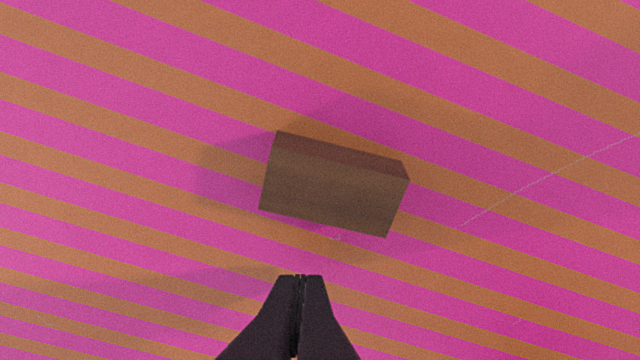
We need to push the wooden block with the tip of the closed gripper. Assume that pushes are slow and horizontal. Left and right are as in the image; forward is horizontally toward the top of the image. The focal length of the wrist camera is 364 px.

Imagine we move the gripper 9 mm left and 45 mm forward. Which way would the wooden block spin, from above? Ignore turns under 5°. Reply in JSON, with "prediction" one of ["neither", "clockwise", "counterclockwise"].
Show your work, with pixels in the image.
The push goes from [300, 285] to [270, 179].
In the image, it goes mostly up.
The center of mass is at [331, 184].
The push's line passes left of the center of mass.
Pushing up, left of the center of mass, turns it clockwise.
Answer: {"prediction": "clockwise"}
